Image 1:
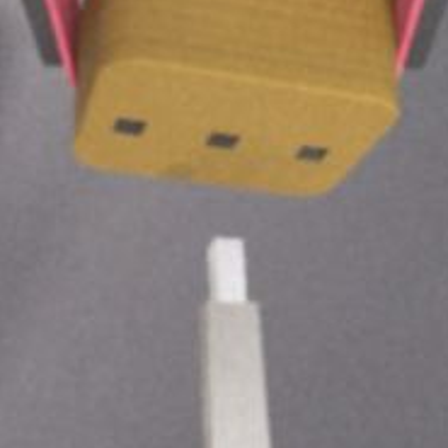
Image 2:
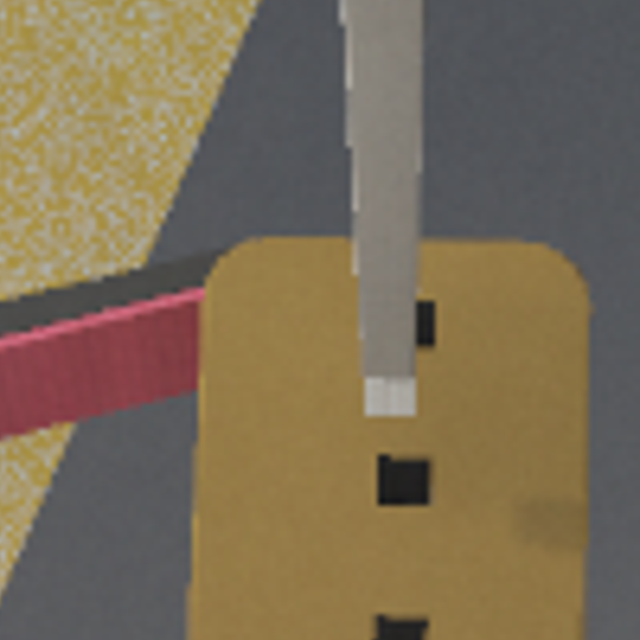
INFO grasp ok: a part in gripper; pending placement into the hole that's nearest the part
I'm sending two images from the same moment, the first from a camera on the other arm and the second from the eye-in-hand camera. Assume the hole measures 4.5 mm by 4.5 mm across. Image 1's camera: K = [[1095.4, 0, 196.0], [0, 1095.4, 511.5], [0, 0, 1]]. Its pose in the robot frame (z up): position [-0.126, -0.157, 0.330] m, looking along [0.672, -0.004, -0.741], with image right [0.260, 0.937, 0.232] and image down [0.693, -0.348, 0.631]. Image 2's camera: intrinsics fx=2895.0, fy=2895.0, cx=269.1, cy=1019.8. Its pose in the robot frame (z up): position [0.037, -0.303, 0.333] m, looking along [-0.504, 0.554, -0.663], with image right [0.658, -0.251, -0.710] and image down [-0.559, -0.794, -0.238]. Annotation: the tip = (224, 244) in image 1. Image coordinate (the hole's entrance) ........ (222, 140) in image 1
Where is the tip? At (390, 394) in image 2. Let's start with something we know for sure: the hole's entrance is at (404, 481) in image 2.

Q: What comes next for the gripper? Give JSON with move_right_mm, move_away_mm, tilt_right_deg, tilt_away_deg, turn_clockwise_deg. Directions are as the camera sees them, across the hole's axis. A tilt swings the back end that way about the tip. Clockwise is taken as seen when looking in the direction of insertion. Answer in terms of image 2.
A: {"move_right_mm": 1.3, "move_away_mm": -0.2, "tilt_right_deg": 1, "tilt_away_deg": -4, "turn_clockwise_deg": 0}
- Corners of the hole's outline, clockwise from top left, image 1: (212, 131), (241, 136), (232, 149), (204, 145)
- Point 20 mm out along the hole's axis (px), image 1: (220, 269)
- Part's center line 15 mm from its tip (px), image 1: (230, 343)
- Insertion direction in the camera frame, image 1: [0.02, -0.99, 0.14]
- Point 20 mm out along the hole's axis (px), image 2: (407, 378)
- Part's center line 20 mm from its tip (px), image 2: (389, 258)
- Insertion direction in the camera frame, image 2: [0.03, 0.22, 0.98]
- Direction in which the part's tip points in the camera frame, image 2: [0.04, 0.28, 0.96]
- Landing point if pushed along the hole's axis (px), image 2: (388, 478)
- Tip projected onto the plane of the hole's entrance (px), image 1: (226, 137)
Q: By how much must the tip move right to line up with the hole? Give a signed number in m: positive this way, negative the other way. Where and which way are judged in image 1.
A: -0.0006
